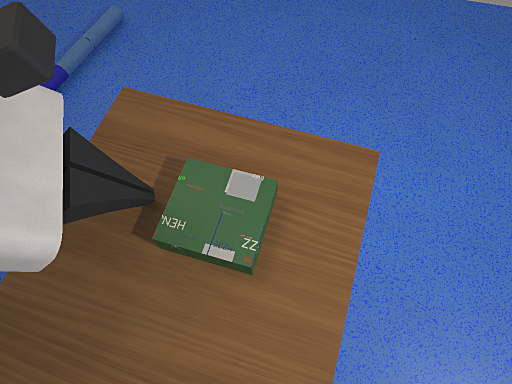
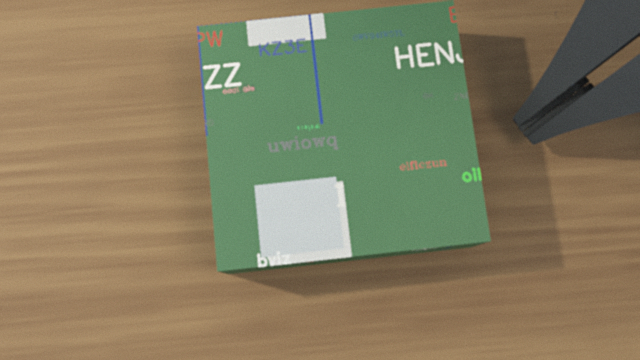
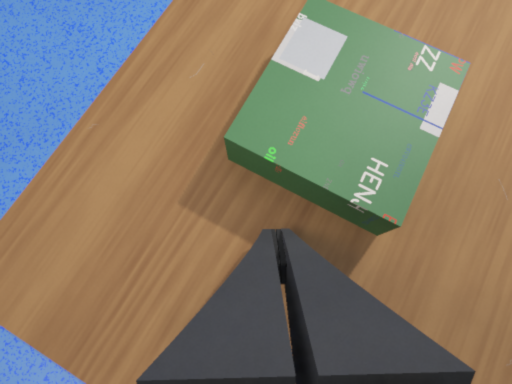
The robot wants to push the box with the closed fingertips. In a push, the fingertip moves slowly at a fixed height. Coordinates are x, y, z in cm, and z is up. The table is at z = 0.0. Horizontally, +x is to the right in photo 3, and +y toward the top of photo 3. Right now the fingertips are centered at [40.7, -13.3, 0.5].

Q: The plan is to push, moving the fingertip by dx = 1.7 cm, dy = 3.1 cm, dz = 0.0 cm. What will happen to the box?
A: It slides along with almost no turn.

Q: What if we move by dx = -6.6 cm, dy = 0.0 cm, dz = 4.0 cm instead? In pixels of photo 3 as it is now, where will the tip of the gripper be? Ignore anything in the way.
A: [70, 220]
